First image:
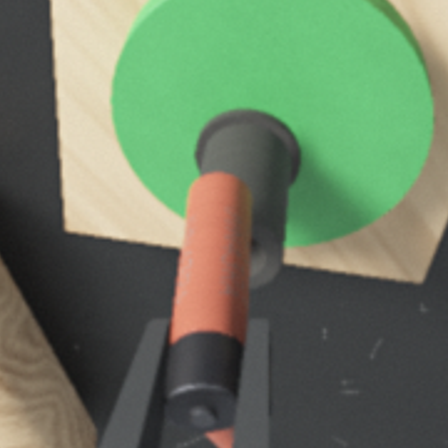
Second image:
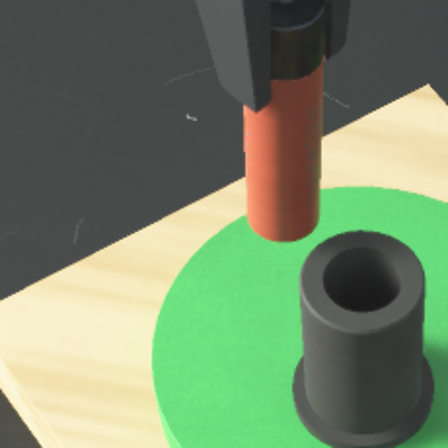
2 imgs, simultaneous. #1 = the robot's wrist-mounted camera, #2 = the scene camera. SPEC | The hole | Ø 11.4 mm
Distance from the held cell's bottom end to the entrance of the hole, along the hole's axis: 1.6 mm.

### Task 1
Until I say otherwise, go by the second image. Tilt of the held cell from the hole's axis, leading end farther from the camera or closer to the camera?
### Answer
Closer

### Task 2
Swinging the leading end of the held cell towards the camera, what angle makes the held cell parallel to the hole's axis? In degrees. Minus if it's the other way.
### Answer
-2.1

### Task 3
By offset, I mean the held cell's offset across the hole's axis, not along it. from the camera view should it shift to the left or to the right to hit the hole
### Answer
to the right

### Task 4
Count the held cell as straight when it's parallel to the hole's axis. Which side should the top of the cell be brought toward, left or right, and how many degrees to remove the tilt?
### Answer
Left, 2.4°

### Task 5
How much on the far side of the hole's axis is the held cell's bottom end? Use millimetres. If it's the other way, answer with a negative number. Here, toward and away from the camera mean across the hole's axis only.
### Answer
10.5

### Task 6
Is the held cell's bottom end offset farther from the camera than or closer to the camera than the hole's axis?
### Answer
Farther

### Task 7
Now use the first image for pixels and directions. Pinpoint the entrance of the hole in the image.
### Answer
[234, 256]

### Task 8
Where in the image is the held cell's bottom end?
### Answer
[220, 196]

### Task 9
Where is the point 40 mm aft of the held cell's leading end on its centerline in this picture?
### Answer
[205, 387]

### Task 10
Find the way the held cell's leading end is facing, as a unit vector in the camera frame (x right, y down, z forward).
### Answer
[-0.06, -0.72, 0.69]

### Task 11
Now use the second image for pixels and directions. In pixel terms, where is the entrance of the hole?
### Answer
[362, 279]

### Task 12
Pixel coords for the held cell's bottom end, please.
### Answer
[283, 215]

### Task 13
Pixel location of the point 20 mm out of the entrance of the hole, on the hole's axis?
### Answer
[361, 196]

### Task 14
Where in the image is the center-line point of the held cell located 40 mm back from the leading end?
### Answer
[283, 20]

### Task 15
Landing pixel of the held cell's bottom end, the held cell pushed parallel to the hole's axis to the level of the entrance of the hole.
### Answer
[283, 222]

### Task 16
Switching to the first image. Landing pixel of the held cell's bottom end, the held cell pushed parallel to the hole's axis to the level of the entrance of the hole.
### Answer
[221, 190]
